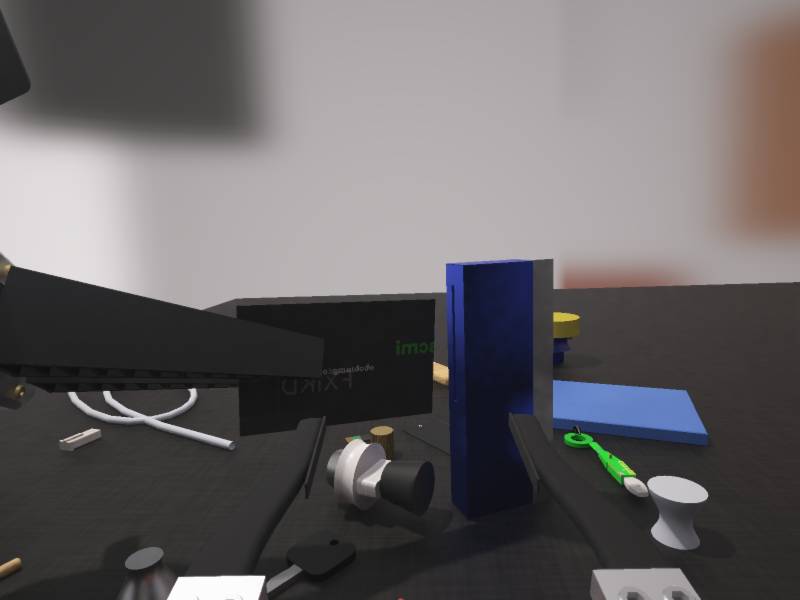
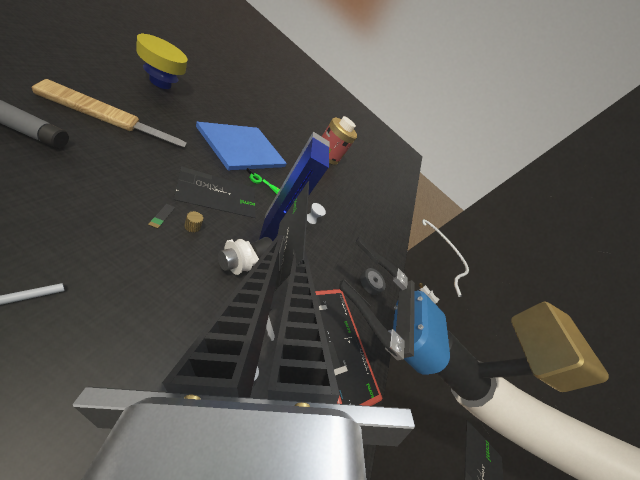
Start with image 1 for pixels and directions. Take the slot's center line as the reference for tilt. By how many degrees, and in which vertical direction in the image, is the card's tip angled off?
2.8° down
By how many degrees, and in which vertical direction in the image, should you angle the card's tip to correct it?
2.8° up
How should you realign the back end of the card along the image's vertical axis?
Tilt it down
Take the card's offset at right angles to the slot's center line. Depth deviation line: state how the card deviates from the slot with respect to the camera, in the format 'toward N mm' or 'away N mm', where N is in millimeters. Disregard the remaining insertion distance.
away 2 mm
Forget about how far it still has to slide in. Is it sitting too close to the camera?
No
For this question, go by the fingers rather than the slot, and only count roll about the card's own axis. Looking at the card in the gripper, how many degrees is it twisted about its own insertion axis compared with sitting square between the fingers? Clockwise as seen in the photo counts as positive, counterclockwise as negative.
27.0°
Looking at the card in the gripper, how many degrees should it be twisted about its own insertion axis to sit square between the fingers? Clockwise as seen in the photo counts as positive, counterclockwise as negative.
-27.0°
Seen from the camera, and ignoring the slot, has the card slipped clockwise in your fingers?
Yes
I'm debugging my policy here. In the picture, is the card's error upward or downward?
Downward
